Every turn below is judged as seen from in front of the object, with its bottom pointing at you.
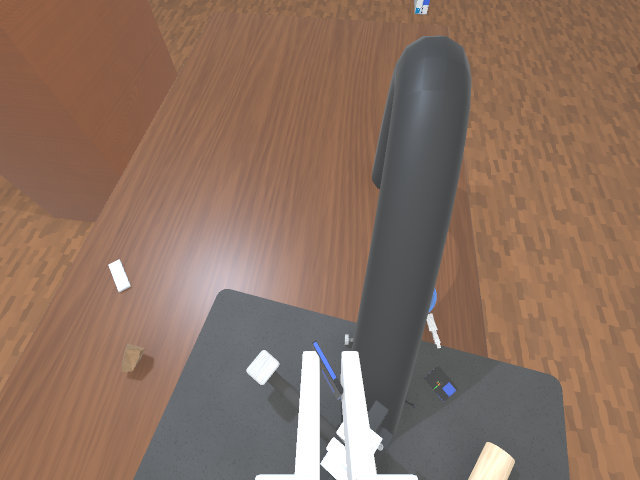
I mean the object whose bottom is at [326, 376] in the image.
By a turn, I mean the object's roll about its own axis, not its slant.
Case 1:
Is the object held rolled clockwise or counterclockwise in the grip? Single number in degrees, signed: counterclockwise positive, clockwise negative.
-30
